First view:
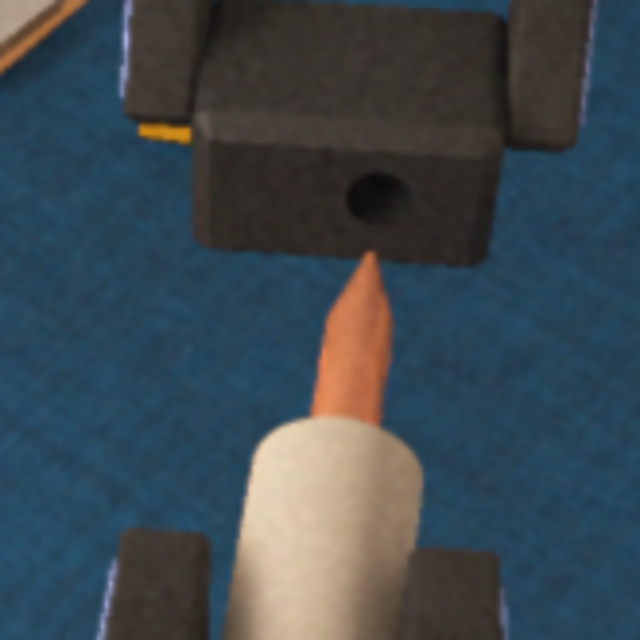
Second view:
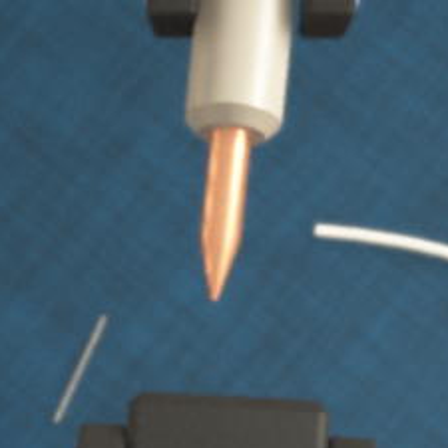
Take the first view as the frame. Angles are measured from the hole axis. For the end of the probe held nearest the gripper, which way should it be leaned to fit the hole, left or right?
right
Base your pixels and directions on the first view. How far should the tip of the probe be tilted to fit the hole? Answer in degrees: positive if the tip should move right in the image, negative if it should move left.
-3°
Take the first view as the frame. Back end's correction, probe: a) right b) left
a
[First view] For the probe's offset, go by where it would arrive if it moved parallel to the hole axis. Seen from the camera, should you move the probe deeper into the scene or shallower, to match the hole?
Deeper
